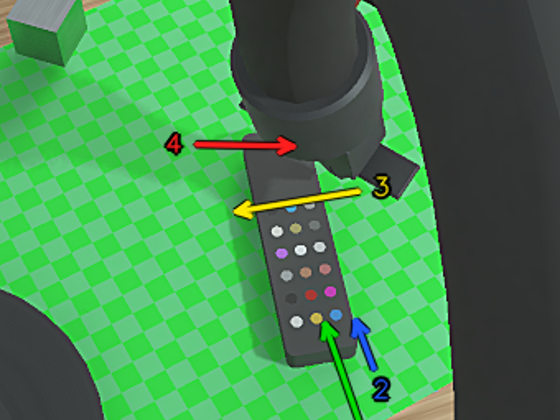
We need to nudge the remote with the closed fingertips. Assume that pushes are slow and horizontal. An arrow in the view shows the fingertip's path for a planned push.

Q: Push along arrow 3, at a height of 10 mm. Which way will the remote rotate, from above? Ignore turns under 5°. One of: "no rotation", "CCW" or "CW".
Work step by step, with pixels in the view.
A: The push goes from (358, 191) to (236, 211).
In the view, it goes mostly left.
The center of mass is at (296, 240).
The push's line passes above the center of mass.
Pushing left, above the center of mass, turns it counterclockwise.
Answer: CCW
